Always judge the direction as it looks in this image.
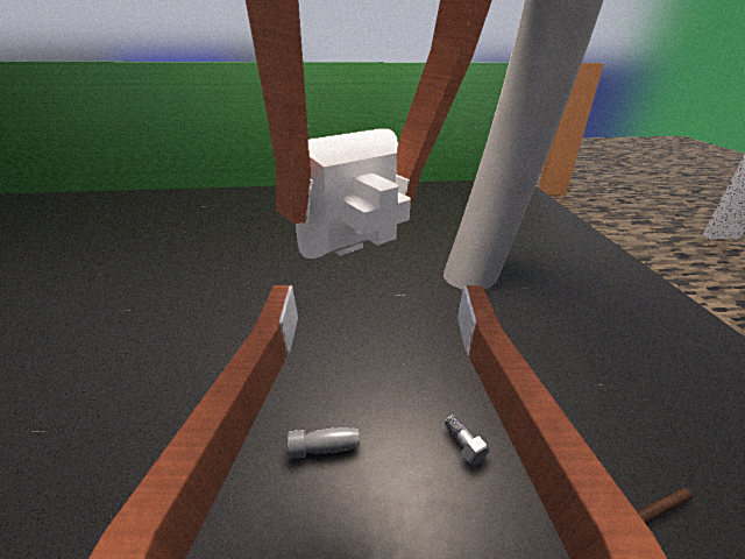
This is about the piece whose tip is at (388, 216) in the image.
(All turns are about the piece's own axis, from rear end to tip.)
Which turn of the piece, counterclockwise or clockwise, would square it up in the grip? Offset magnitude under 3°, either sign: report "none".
Clockwise

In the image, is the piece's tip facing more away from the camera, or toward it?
Toward
